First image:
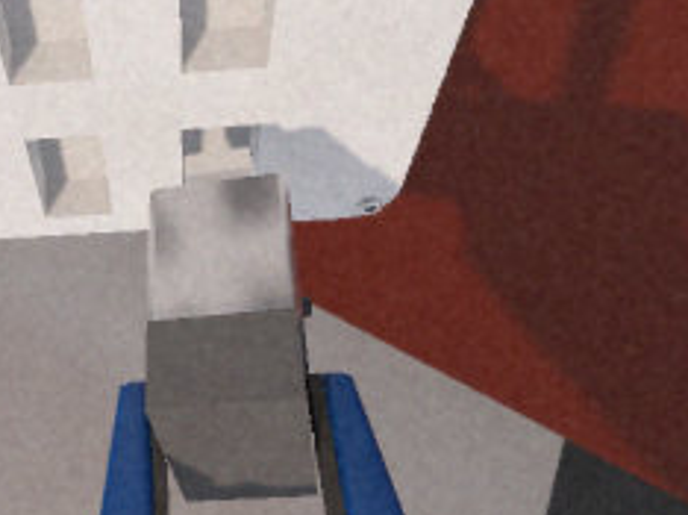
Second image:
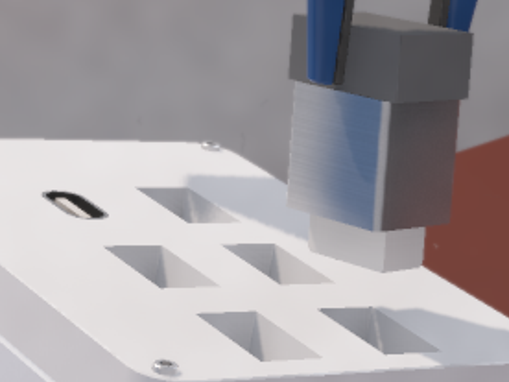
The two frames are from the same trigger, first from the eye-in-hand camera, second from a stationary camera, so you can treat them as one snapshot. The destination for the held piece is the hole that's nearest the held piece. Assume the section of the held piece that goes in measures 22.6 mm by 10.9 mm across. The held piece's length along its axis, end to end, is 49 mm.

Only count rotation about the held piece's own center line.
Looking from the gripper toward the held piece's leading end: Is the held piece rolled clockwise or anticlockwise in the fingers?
Anticlockwise
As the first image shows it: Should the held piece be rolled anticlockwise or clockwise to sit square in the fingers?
Clockwise
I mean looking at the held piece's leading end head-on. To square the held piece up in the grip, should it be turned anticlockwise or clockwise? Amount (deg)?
Anticlockwise, 9°
